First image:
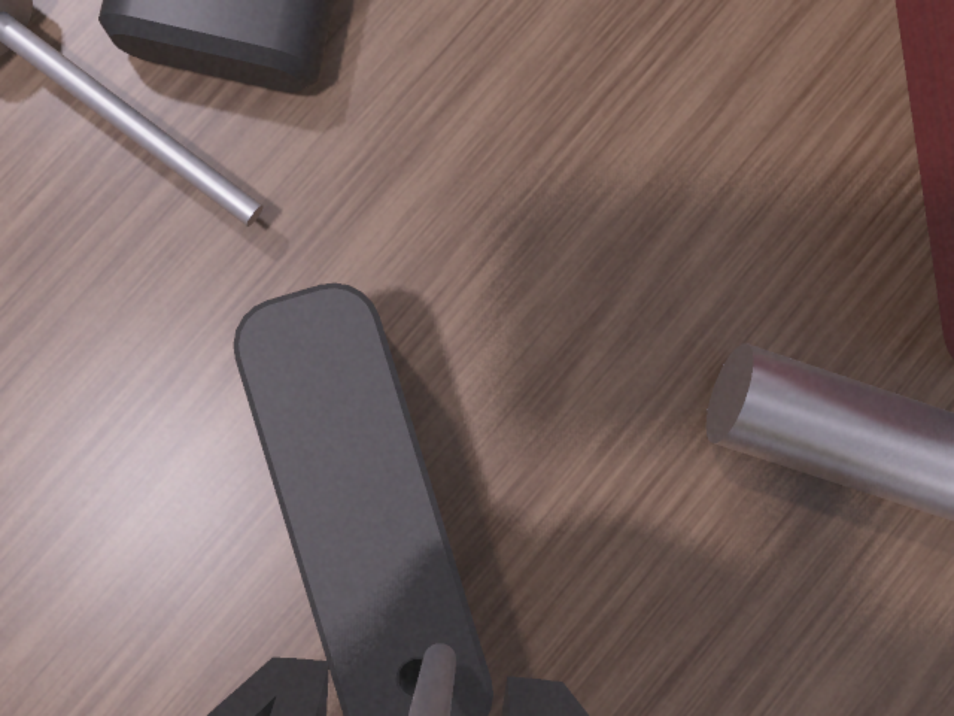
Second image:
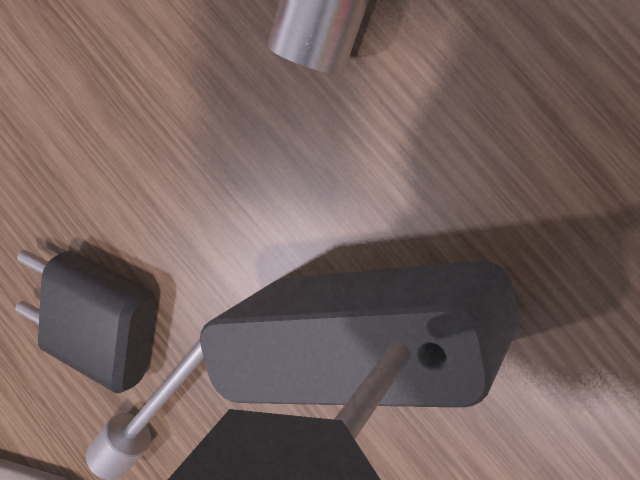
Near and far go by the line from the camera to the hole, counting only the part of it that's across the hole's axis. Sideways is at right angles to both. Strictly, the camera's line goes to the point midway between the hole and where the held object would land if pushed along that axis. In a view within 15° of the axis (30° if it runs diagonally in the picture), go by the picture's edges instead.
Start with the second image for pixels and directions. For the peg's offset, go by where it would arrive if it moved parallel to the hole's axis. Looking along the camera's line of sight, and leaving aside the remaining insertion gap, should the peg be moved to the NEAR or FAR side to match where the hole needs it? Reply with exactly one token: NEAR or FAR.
FAR

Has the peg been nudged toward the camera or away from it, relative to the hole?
Toward it

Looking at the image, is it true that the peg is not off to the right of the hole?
Yes

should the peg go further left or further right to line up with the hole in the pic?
further right

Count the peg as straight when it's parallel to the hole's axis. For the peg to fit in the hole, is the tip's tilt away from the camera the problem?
No

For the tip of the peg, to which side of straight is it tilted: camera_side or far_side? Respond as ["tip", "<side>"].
["tip", "camera_side"]
